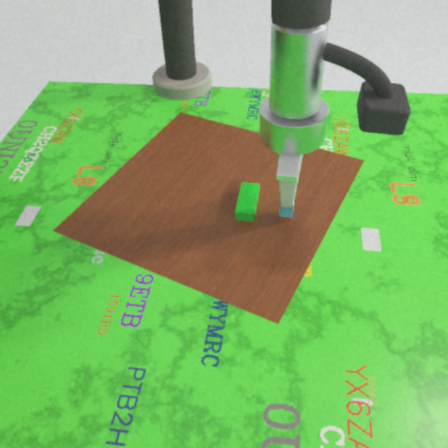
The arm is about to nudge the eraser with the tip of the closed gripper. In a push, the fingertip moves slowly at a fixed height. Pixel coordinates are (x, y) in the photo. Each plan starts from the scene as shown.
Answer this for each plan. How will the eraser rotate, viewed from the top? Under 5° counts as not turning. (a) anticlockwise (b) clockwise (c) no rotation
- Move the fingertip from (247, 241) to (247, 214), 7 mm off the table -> c
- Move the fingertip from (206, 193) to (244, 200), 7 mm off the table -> c
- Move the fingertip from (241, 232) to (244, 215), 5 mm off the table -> c
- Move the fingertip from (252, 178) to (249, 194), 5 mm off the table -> c
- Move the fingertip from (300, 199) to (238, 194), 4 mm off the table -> a
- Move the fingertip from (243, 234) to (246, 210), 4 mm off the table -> c
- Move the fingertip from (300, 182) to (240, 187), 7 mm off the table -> a
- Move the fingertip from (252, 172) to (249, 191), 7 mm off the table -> c
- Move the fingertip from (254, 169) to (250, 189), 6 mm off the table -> c
